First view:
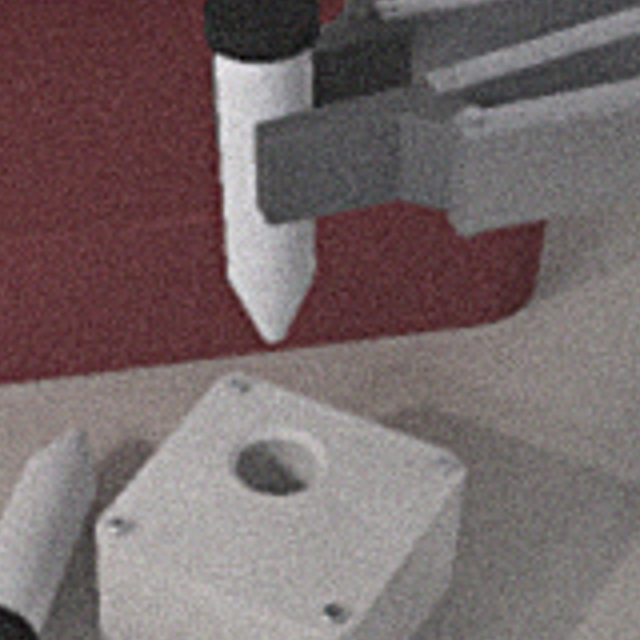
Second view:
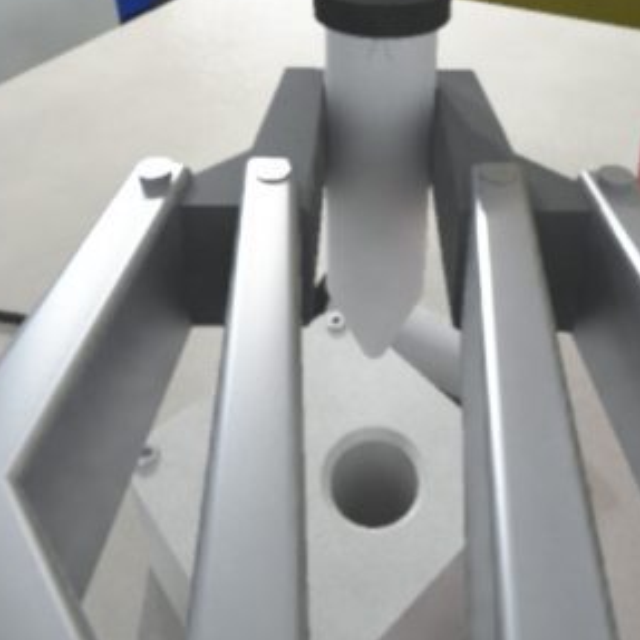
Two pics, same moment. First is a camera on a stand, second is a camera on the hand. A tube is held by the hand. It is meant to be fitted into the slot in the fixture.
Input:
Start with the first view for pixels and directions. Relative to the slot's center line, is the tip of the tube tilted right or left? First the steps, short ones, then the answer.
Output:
Tip at (274, 335)
50 mm back along its center line: (266, 135)
If it were straight, that would be at (282, 139)
The difference has a component of 16.1 px left
At about 4.86 px/mm, that's 16.1 / 4.86 = 3.3 mm
Its top leans asin(3.3 / 50) = 4° that way, so its tip points right
Answer: right

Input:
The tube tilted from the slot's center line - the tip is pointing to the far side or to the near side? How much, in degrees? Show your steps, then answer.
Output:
Tip at (274, 335)
50 mm back along its center line: (266, 135)
If it were straight, that would be at (282, 139)
The difference has a component of 4.2 px to the far side
At about 2.92 px/mm, that's 4.2 / 2.92 = 1.4 mm
Its top leans asin(1.4 / 50) = 2° that way, so its tip points to the near side
Answer: 2° to the near side
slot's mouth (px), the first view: (277, 460)
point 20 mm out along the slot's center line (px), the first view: (280, 394)
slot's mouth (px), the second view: (373, 475)
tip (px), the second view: (373, 349)
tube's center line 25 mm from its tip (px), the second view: (376, 248)
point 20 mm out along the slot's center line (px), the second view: (370, 414)
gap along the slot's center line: 36.7 mm
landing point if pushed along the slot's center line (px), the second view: (379, 468)
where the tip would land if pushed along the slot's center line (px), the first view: (268, 458)

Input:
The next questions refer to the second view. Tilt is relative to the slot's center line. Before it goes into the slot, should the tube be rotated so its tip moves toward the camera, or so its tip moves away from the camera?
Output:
It should be rotated so its tip moves away from the camera.

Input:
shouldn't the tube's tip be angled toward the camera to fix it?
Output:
no
